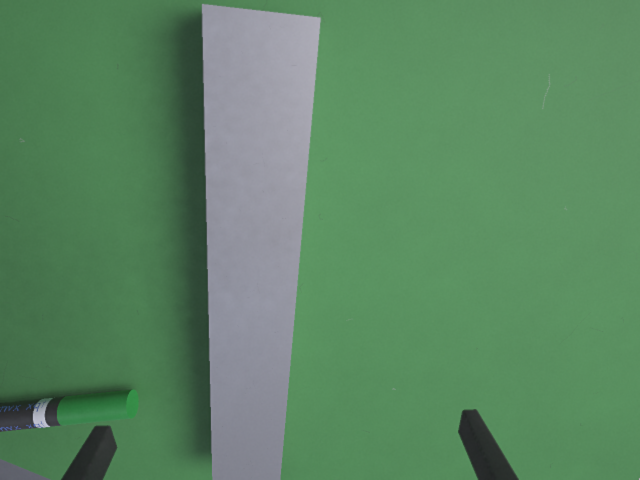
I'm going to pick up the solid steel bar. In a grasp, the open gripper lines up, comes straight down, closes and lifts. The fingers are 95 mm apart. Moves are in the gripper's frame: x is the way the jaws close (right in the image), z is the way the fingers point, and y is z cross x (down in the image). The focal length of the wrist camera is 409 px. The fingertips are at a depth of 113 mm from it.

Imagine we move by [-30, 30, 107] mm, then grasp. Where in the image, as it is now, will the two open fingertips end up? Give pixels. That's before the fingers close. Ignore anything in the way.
[150, 305] and [328, 299]

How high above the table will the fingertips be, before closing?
4 mm

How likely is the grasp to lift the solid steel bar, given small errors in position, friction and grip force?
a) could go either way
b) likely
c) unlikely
a

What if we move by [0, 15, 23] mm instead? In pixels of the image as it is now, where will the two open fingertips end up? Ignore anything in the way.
[151, 409] and [429, 397]

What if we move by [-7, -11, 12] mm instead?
[98, 374] and [427, 361]

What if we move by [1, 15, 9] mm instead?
[139, 447] and [445, 433]

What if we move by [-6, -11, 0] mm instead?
[79, 408] and [442, 393]

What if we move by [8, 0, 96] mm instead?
[211, 264] and [407, 258]

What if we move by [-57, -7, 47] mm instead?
[1, 317] and [266, 308]
